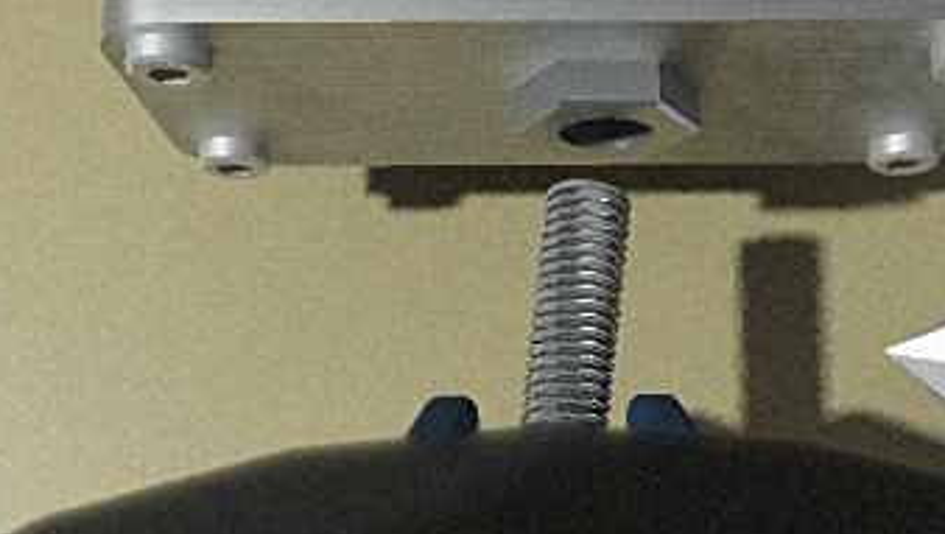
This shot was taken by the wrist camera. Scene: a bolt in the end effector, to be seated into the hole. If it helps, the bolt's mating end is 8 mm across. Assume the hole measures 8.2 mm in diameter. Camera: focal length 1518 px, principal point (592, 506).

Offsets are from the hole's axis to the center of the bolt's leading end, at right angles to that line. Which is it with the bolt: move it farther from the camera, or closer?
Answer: Move it closer to the camera, 8 mm.

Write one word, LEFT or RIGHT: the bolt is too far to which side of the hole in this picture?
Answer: LEFT

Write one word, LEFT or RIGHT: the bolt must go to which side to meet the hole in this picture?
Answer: RIGHT

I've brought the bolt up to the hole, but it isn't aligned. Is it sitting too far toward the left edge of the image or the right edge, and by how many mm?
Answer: The left edge, 2 mm

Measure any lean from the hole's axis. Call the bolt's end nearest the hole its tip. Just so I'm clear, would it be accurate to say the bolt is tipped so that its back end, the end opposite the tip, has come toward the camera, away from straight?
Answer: Yes

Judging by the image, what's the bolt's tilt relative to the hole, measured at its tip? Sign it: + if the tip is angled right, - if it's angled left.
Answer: 6°
